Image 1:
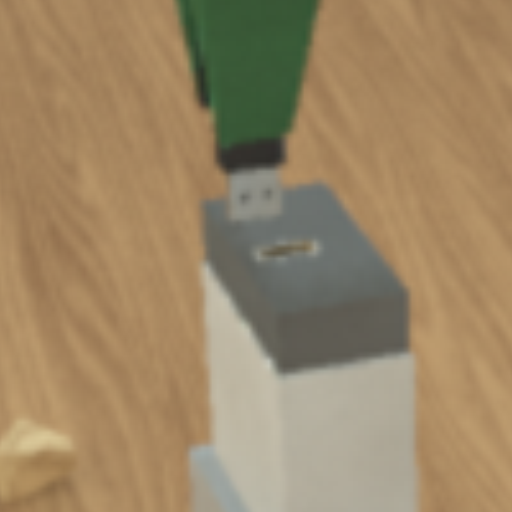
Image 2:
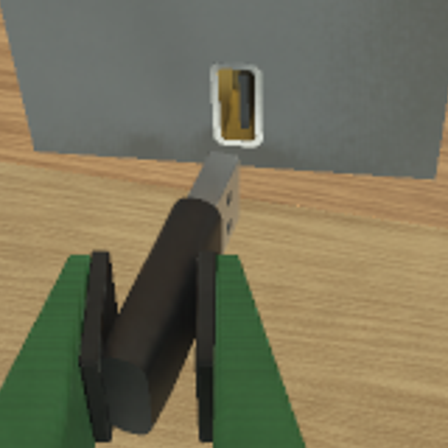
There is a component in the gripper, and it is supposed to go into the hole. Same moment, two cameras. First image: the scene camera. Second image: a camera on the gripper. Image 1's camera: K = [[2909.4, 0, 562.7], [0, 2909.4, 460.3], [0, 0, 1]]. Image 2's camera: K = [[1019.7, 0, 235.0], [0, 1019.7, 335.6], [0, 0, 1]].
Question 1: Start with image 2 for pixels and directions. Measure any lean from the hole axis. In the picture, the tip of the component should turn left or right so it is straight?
left

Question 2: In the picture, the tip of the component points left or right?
right

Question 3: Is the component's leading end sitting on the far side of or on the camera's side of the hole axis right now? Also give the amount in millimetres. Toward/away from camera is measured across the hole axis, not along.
far side, 6.8 mm

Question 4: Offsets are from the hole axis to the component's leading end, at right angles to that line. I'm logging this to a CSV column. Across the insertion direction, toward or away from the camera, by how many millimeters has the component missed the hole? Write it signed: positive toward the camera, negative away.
-6.8
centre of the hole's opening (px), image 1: (286, 250)
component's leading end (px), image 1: (255, 216)
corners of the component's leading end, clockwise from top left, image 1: (228, 217), (278, 210), (283, 216), (232, 222)
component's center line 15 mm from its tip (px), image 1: (251, 154)
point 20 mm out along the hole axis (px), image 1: (282, 172)
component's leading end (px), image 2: (225, 184)
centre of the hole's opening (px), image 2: (237, 105)
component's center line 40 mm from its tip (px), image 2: (127, 394)
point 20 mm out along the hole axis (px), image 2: (215, 198)
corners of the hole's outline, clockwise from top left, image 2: (217, 68), (254, 70), (255, 141), (221, 139)
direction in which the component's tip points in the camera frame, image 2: [0.29, -0.73, 0.62]
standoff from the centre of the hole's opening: 9.6 mm
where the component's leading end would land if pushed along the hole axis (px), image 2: (234, 142)
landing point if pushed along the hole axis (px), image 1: (257, 254)
